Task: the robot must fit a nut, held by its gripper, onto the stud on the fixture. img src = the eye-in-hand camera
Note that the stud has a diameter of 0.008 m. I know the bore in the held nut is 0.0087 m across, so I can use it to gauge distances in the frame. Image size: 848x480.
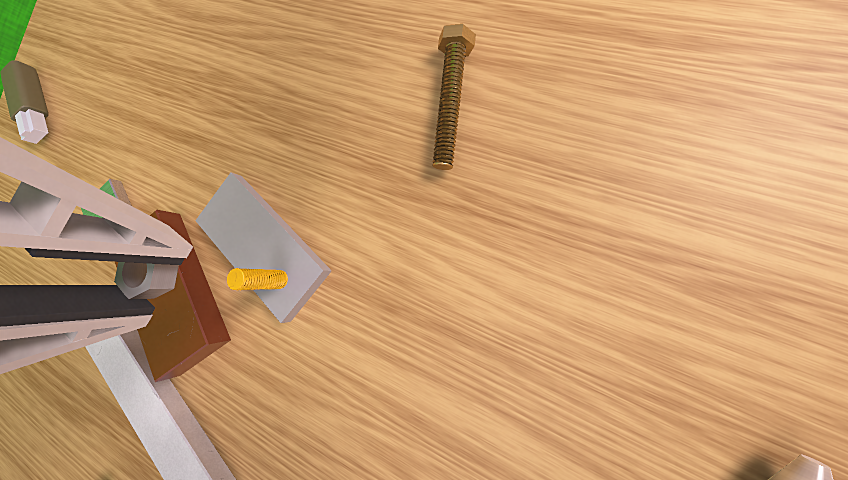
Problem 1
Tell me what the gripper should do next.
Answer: Shift the nut 0.002 m down in the image and 0.002 m farther from the camera. Then guide it straight on.

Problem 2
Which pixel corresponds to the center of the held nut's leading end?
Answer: (160, 271)

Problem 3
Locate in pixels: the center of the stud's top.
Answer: (234, 279)

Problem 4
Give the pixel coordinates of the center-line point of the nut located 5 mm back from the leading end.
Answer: (141, 271)

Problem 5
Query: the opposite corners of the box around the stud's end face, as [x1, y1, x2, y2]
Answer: [226, 268, 243, 290]

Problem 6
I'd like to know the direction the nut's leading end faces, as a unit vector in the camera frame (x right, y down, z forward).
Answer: [0.27, 0.12, 0.95]

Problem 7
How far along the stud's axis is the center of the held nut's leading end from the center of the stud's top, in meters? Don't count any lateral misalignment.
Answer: 0.028 m

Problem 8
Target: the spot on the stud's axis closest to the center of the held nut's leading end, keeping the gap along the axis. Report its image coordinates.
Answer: (154, 278)

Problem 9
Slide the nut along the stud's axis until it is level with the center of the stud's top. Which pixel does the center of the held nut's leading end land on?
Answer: (239, 273)
